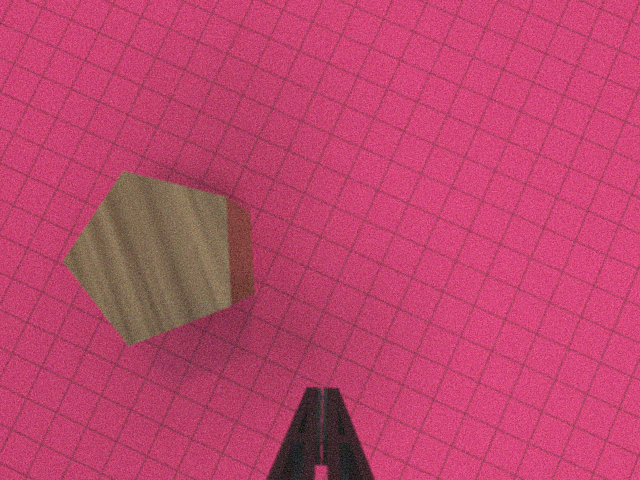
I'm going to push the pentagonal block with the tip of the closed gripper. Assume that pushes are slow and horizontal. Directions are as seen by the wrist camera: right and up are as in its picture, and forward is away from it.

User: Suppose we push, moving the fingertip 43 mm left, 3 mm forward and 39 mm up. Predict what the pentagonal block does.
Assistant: It slides along with almost no turn.

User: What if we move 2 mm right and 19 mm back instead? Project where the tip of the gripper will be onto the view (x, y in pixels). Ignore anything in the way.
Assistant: [331, 430]

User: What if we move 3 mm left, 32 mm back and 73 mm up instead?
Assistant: [310, 157]
